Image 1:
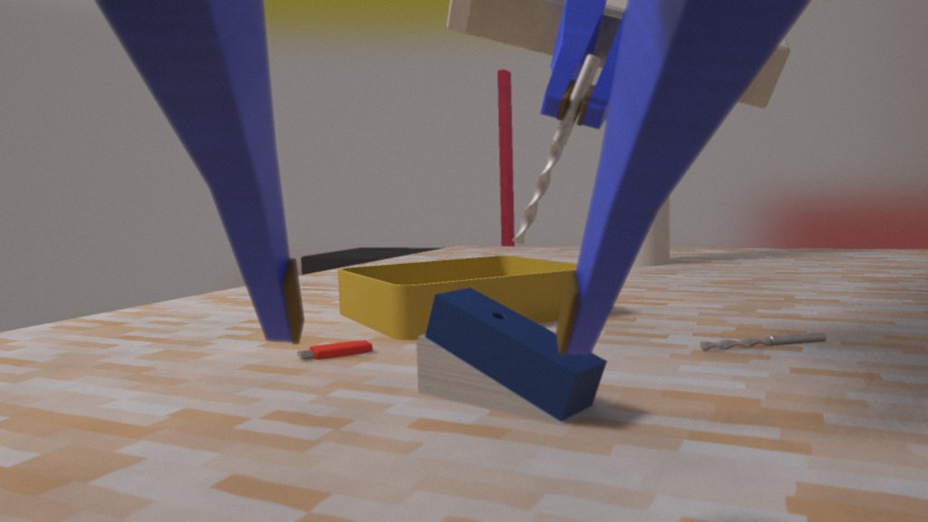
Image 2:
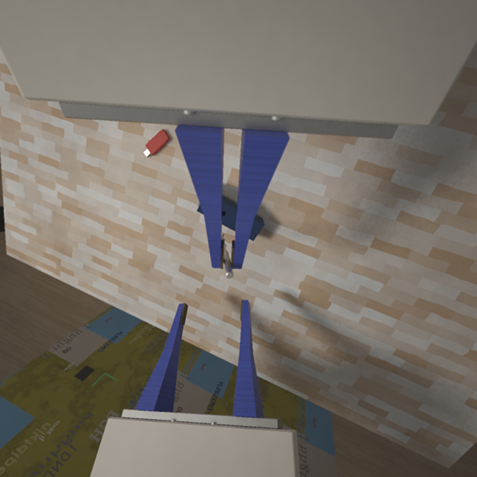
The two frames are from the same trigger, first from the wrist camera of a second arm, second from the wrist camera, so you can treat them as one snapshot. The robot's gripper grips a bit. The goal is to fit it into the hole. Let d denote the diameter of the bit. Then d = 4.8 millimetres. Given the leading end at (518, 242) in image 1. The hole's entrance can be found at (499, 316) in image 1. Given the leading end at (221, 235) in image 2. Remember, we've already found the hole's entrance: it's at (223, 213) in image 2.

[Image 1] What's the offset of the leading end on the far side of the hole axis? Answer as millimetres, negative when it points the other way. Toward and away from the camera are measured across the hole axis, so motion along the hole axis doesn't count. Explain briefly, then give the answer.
Image 1: leading end at (518, 242), hole at (499, 316)
Image 2: leading end at (221, 235), hole at (223, 213)
Let g be the gap along the axis, d the offset away from image 1's camera, and s the offset to the right in image 1
s ≈ -0.6 mm
In image 1 it looks 27.2 mm out along the axis: 0.93 g + 0.37 d = 27.2
In image 2 it looks 19.4 mm out along the axis: 0.35 g - 0.92 d - 0.15 s = 19.4
Solving: g = 32.7 mm, d = -8.6 mm
Final answer: -8.6

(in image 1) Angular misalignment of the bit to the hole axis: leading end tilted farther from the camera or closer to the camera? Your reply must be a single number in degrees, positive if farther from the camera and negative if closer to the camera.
-3

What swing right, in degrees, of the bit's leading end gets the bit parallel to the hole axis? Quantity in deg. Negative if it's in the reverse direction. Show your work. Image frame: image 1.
Leading end at (518, 242)
50 mm back along its center line: (573, 109)
If it were straight, that would be at (556, 103)
The difference has a component of 17.8 px right
At about 2.97 px/mm, that's 17.8 / 2.97 = 6.0 mm
Its back end leans asin(6.0 / 50) = 7° that way, so its leading end points left
Final answer: 7
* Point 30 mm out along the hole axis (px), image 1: (519, 243)
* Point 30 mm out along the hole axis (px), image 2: (222, 225)
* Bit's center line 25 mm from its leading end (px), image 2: (224, 247)
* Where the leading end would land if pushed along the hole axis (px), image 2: (223, 221)
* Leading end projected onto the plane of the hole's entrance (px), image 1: (495, 323)
